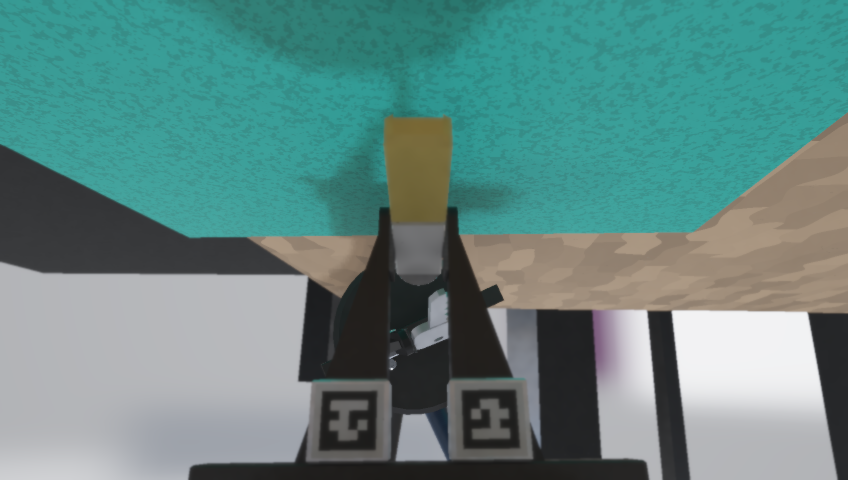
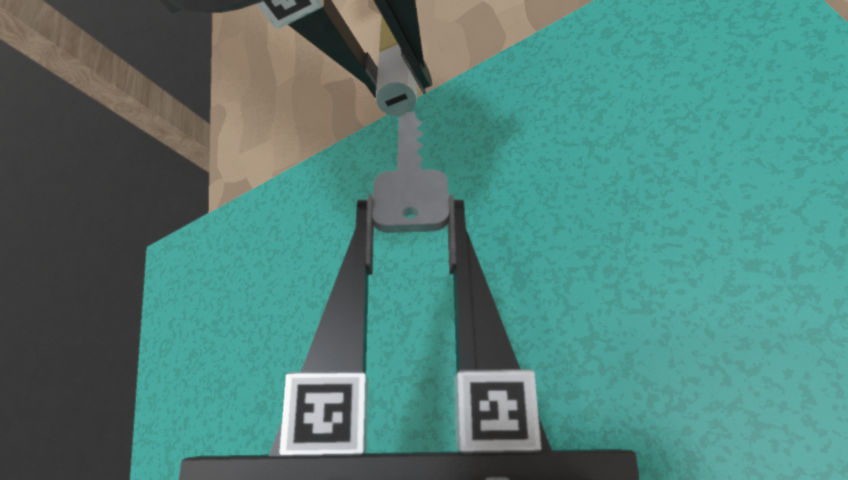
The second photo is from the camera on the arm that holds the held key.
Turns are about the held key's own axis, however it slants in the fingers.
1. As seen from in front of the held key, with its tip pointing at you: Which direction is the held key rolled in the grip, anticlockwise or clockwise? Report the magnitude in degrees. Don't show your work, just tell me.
Clockwise, 3°

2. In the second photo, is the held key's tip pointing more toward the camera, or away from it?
Away
